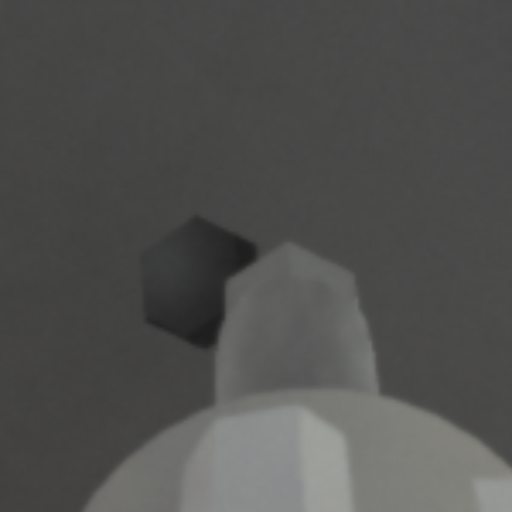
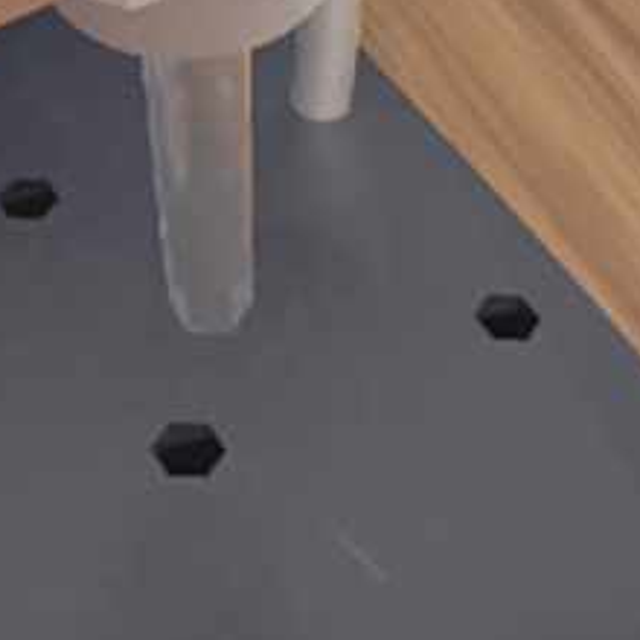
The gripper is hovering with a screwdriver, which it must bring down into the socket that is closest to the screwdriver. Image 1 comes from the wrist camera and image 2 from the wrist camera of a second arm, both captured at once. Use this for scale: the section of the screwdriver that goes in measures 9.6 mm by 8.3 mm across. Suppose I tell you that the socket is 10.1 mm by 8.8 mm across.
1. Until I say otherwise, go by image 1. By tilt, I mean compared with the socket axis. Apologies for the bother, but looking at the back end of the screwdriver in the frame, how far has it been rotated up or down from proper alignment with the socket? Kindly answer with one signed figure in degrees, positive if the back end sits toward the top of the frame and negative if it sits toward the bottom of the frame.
-10°
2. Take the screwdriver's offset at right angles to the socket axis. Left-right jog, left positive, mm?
2.5 mm
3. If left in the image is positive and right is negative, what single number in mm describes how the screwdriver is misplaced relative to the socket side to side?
-2.5 mm
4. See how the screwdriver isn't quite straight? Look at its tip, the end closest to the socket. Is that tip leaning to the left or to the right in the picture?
Right
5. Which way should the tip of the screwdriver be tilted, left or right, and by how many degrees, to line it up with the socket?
Left, 8 degrees
